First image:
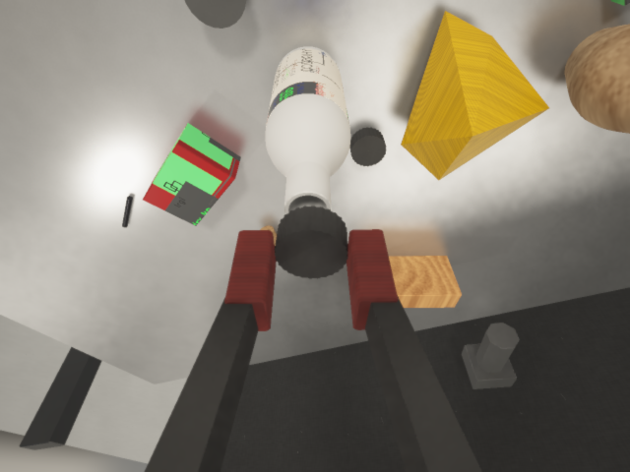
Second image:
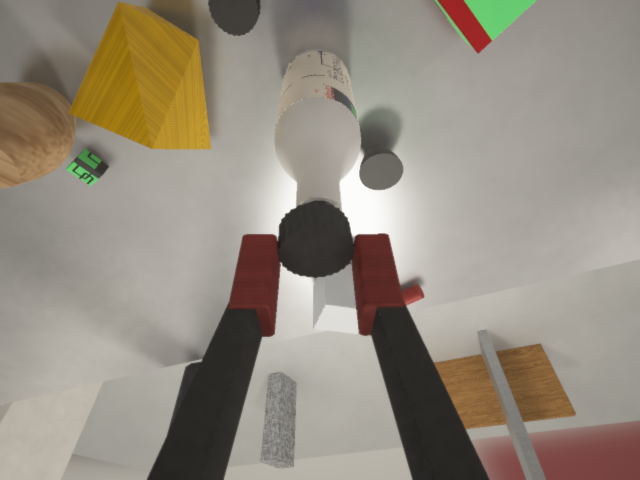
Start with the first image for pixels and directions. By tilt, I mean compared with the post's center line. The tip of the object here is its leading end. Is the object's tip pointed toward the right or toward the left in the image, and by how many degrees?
Toward the right, 3°

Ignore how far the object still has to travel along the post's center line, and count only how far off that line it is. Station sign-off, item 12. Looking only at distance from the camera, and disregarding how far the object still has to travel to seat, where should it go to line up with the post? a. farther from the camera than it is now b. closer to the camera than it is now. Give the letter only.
b

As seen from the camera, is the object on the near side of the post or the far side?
far

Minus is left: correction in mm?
-2 mm

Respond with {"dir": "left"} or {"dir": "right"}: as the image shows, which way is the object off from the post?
{"dir": "right"}
